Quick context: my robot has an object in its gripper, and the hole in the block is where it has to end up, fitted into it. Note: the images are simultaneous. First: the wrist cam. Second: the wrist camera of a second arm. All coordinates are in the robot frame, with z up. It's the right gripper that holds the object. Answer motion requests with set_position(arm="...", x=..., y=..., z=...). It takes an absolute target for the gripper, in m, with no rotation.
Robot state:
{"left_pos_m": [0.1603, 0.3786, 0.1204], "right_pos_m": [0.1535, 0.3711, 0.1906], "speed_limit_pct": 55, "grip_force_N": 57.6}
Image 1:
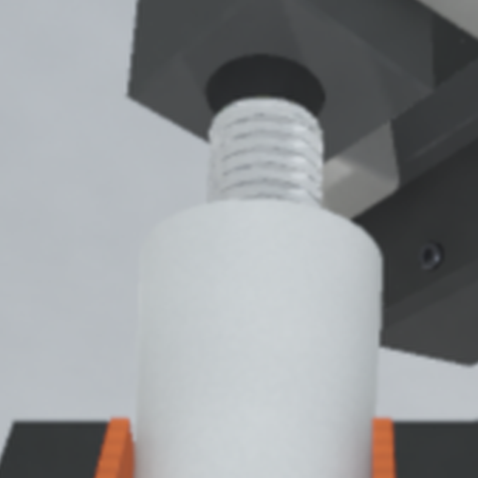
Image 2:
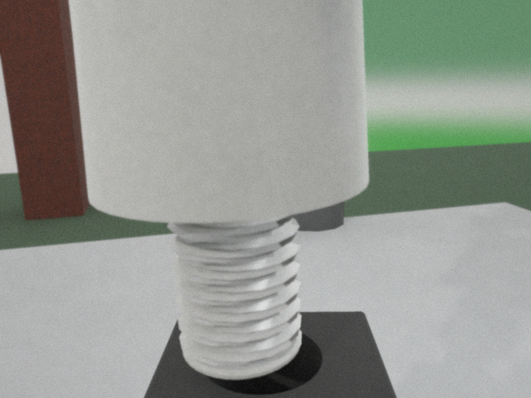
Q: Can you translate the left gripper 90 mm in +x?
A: set_position(arm="left", x=0.2503, y=0.3786, z=0.1204)
